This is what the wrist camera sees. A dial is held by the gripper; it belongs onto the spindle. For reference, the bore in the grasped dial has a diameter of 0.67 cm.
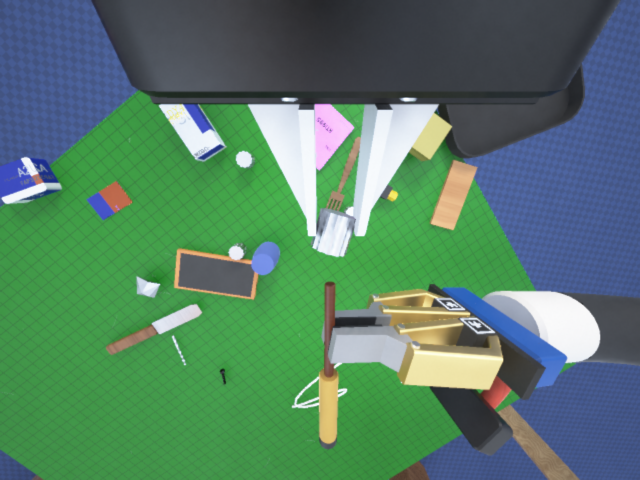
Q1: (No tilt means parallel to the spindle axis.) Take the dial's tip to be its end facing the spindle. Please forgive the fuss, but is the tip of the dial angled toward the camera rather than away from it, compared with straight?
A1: Yes
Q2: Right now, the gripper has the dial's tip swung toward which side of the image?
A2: Left
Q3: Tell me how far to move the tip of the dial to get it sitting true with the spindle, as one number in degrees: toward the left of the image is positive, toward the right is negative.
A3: -15.7°
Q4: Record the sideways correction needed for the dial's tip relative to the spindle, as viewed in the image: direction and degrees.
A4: Right, 15.7°
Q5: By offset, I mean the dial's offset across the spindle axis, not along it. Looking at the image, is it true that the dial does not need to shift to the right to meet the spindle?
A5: No
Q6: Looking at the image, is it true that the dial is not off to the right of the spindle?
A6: Yes
